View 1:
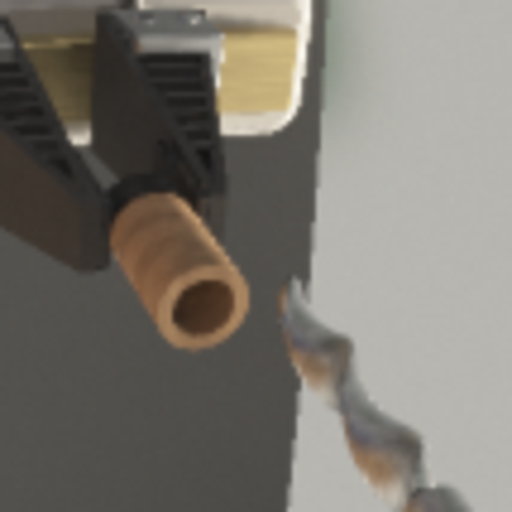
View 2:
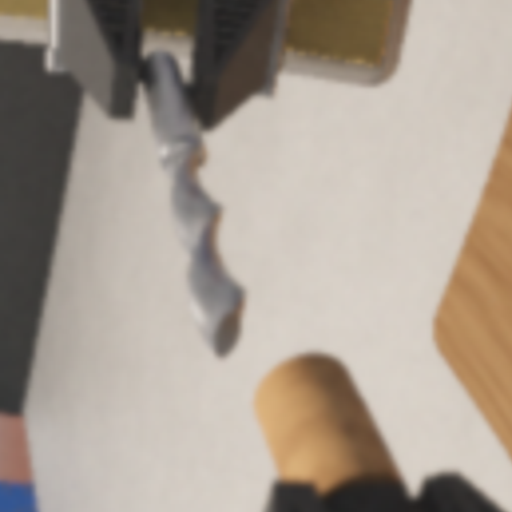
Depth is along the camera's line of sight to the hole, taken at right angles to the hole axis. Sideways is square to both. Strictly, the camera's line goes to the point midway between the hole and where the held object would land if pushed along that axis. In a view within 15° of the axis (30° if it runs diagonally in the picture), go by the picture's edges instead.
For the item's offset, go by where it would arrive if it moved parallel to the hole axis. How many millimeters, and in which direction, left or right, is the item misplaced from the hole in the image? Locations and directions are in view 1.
10 mm, right
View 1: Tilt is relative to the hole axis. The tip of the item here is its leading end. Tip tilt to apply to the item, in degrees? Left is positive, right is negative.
+2°
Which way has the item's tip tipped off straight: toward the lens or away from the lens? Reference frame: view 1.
Away from the lens, by 7°.
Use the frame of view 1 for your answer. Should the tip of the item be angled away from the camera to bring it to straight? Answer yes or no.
no
